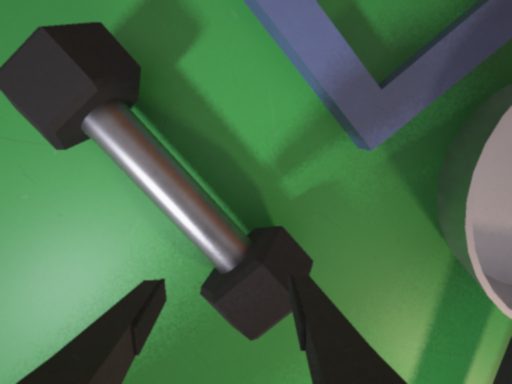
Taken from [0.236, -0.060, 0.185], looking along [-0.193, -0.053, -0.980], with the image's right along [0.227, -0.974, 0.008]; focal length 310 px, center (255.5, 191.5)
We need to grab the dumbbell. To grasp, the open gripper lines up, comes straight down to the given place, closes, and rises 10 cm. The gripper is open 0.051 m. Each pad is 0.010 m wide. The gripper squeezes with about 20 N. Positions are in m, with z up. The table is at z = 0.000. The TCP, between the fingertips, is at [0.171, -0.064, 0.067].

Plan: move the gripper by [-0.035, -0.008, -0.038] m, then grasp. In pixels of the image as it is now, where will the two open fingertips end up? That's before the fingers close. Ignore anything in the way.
[188, 314] and [280, 312]

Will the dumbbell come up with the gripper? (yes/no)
no

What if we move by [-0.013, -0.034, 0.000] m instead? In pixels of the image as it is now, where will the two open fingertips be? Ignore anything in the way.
[239, 332] and [358, 329]

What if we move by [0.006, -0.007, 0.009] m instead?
[180, 291] and [313, 288]
